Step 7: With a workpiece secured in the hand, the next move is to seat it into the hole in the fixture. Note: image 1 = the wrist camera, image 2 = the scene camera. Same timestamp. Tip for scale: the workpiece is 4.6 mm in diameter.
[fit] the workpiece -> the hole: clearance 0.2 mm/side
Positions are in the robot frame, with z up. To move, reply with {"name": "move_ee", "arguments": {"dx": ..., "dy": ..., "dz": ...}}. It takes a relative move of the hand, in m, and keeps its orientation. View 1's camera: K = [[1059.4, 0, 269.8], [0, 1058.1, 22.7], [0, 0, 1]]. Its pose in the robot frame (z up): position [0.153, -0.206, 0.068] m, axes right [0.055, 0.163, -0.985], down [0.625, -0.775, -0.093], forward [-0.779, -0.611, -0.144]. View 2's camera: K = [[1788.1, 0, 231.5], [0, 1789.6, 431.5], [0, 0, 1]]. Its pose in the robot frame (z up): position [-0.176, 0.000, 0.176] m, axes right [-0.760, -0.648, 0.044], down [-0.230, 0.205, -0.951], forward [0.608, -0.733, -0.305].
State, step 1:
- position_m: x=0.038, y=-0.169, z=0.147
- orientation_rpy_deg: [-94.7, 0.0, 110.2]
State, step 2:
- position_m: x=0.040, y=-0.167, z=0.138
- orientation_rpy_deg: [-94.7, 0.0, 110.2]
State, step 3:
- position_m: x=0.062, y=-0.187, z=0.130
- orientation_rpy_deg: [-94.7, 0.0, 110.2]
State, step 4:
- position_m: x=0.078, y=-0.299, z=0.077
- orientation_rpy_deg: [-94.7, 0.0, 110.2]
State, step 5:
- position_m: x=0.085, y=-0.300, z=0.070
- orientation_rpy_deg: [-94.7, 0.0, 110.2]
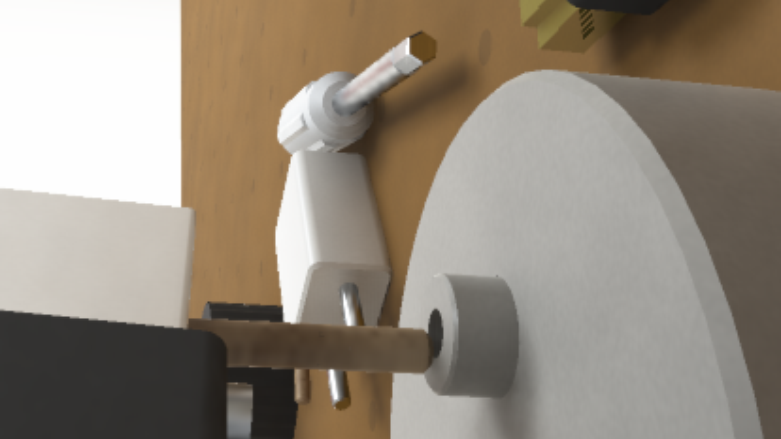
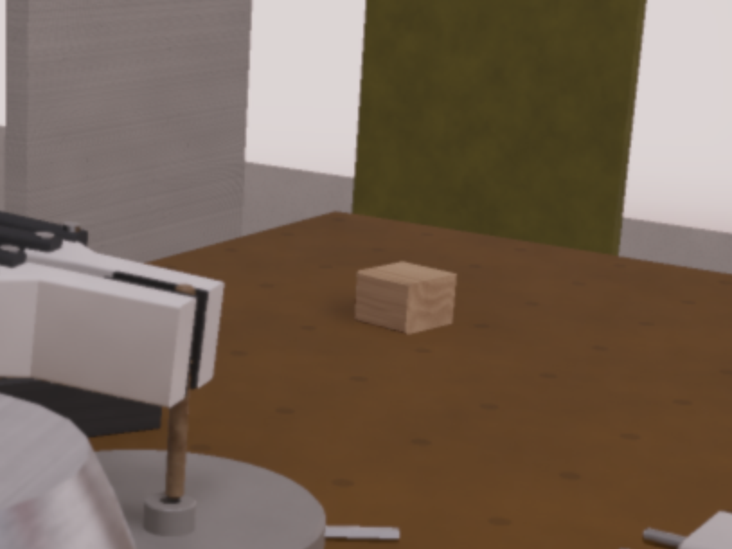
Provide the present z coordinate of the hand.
0.070 m
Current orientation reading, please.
[-94.7, 0.0, 110.2]
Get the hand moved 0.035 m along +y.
{"name": "move_ee", "arguments": {"dx": 0.000, "dy": 0.035, "dz": 0.000}}
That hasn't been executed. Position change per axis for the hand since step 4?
x=0.007, y=-0.001, z=-0.007
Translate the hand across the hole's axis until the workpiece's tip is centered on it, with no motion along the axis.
{"name": "move_ee", "arguments": {"dx": -0.001, "dy": 0.002, "dz": 0.000}}
